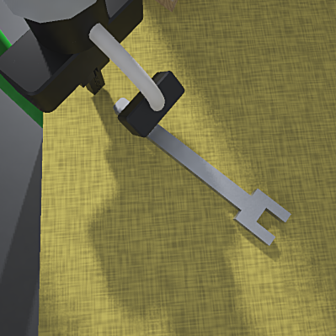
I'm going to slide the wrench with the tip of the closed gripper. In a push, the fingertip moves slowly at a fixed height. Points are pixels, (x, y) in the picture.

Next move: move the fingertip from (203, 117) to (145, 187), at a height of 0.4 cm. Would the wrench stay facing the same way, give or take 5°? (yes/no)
no
